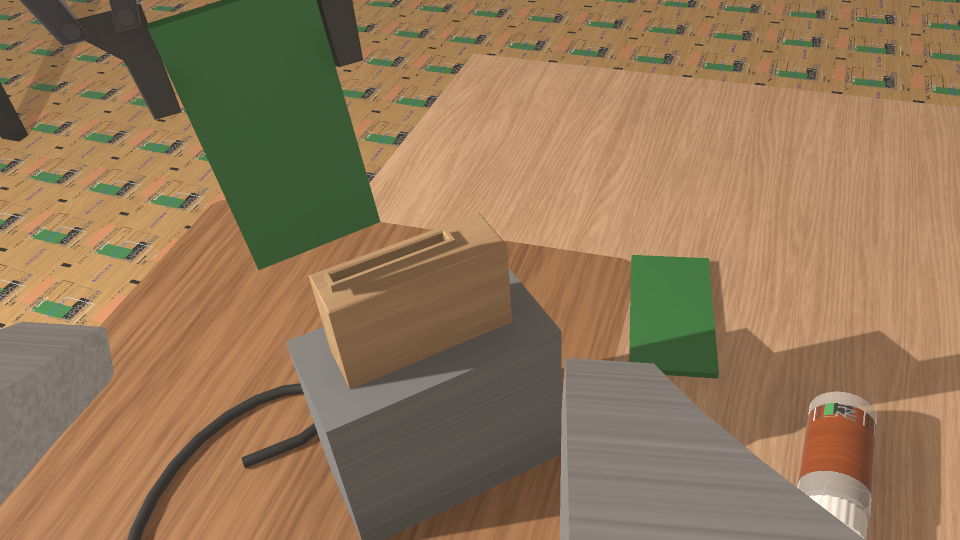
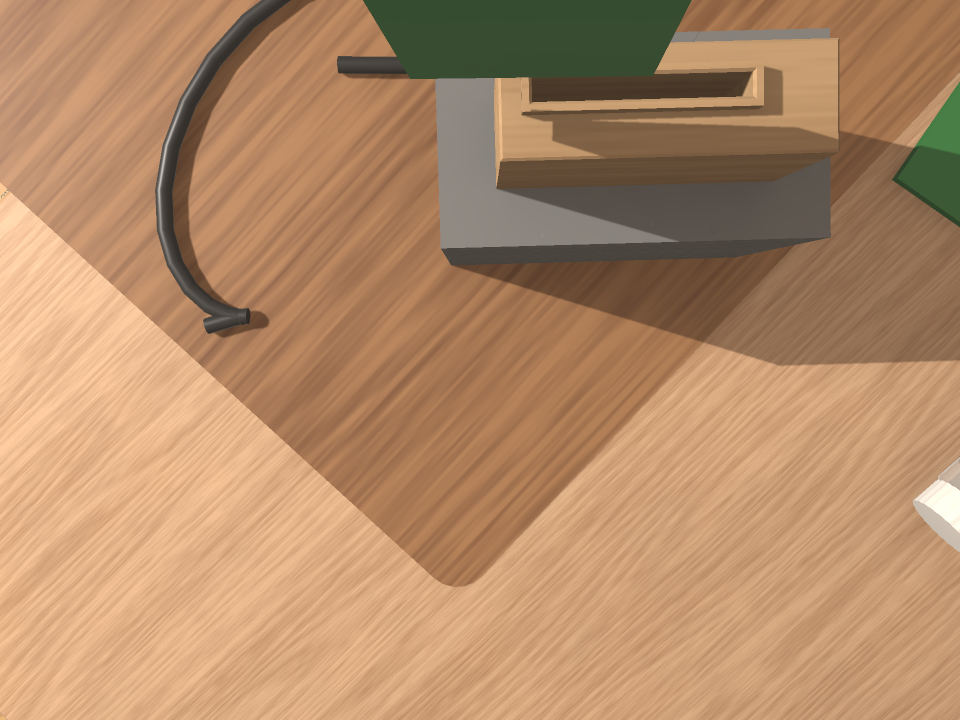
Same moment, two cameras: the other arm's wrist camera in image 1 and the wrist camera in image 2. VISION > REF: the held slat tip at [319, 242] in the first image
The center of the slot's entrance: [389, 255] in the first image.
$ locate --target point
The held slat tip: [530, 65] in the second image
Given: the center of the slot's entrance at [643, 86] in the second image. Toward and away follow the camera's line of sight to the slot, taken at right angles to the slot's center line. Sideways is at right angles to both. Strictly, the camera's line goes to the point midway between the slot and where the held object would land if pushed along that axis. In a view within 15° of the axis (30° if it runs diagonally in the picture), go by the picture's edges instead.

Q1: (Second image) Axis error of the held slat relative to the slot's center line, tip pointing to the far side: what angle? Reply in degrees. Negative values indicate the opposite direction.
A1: +3
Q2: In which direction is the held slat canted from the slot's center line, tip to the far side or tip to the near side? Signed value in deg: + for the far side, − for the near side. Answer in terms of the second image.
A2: +3
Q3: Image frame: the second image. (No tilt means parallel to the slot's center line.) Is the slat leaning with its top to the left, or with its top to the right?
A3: Top to the left
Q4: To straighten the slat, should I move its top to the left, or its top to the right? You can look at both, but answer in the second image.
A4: Top to the right
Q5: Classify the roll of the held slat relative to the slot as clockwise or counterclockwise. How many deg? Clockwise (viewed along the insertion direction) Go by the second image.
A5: clockwise, 2 deg
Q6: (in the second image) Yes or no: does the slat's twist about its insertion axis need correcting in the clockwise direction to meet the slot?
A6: No
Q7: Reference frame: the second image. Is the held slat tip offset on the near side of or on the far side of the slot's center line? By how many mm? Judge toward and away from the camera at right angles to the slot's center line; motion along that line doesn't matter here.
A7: near side, 12.1 mm
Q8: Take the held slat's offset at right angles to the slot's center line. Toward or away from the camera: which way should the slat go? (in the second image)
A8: Away from the camera
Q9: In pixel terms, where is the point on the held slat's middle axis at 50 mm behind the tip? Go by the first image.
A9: [279, 135]
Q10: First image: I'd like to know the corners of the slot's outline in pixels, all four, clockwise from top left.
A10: [329, 273], [442, 231], [447, 238], [334, 280]
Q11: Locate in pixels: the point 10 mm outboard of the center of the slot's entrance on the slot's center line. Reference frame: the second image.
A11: [651, 74]
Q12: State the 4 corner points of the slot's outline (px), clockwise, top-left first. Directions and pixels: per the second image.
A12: [531, 76], [753, 70], [754, 95], [532, 101]
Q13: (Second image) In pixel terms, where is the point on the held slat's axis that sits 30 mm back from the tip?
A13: [528, 19]
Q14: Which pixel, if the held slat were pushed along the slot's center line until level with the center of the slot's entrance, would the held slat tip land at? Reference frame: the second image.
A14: [525, 88]
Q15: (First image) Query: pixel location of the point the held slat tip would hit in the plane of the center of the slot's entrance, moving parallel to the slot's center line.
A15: [328, 278]
